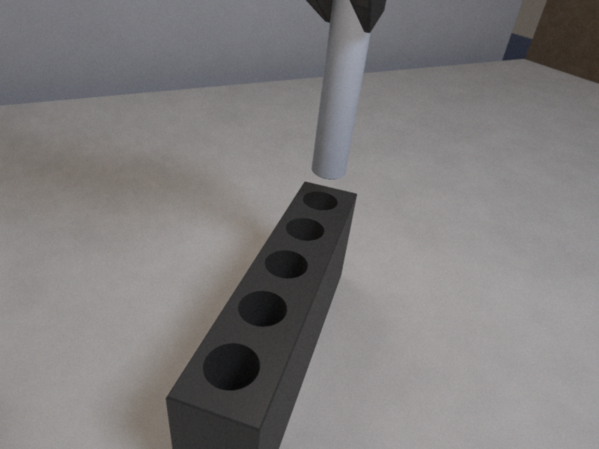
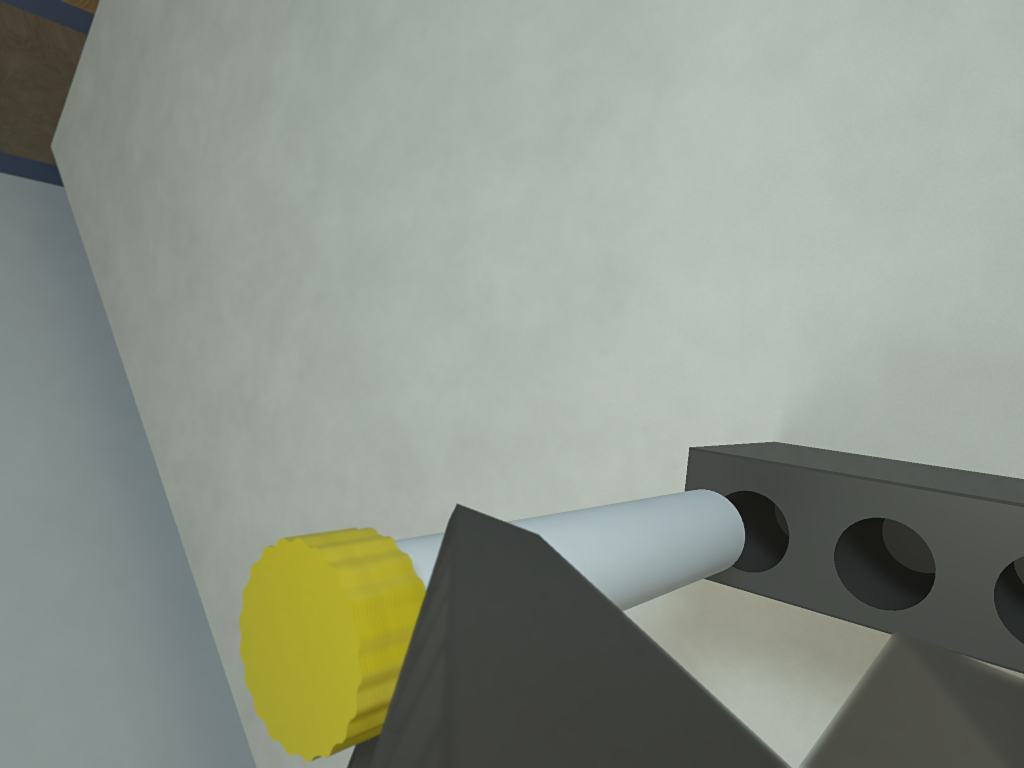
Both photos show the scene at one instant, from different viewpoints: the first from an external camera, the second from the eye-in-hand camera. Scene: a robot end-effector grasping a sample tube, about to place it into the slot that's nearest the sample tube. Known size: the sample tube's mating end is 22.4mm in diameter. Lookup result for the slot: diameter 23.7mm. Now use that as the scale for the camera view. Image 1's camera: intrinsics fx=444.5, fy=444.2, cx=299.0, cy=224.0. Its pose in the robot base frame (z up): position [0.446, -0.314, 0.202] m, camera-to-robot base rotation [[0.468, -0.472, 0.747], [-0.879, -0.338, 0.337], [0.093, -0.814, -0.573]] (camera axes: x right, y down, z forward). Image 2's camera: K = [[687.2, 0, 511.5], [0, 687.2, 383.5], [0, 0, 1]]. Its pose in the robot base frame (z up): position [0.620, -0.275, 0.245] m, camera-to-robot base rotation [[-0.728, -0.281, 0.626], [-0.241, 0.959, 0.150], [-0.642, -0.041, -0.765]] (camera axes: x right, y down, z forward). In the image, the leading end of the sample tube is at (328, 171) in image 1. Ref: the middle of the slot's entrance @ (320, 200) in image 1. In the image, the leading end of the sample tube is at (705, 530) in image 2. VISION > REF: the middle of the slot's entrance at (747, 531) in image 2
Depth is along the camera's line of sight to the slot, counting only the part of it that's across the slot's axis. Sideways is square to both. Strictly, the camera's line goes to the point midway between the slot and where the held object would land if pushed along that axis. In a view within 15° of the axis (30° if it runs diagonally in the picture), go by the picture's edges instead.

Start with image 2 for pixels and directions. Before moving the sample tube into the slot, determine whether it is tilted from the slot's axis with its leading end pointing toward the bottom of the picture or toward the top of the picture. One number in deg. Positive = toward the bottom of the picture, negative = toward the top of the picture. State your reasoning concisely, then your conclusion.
Leading end at (705, 530)
50 mm back along its center line: (608, 557)
If it were straight, that would be at (607, 558)
The difference has a component of 0.5 px toward the top of the picture
At about 4.78 px/mm, that's 0.5 / 4.78 = 0.1 mm
Its back end leans asin(0.1 / 50) = 0° that way
So: 0
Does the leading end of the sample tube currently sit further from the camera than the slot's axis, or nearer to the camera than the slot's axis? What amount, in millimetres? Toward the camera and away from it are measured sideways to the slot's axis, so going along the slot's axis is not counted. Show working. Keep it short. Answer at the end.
Image 2: leading end at (705, 530), slot at (747, 531)
Image 1: leading end at (328, 171), slot at (320, 200)
Let g be the gap along the axis, d the offset away from image 2's camera, and s the offset downward in image 2
s ≈ -3.5 mm
In image 2 it looks 10.2 mm out along the axis: 0.39 g + 0.92 d + 0.02 s = 10.2
In image 1 it looks 19.4 mm out along the axis: 0.85 g + 0.5 d - 0.16 s = 19.4
Solving: g = 20.8 mm, d = 2.4 mm
So: Further, 2.4 mm
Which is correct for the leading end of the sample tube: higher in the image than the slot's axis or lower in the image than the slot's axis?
Higher
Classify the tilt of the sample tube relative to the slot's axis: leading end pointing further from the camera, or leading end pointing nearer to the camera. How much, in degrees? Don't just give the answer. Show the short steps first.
Leading end at (705, 530)
50 mm back along its center line: (608, 557)
If it were straight, that would be at (607, 558)
The difference has a component of 1.1 px nearer to the camera
At about 3.83 px/mm, that's 1.1 / 3.83 = 0.3 mm
Its back end leans asin(0.3 / 50) = 0° that way
So: 0°
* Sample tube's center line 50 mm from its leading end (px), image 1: (339, 97)
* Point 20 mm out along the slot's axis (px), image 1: (324, 174)
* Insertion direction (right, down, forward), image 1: [-0.09, 0.81, 0.57]
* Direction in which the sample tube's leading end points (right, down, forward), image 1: [-0.10, 0.81, 0.58]
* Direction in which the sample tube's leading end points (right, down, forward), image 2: [0.64, 0.05, 0.77]
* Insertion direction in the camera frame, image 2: [0.64, 0.04, 0.77]
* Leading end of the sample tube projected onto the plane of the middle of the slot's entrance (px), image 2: (735, 522)
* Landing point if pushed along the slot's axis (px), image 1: (324, 198)
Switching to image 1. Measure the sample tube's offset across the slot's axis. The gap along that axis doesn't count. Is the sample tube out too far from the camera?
Yes
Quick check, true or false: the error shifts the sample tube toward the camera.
False
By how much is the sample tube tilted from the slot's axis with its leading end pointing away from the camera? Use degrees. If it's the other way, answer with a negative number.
0
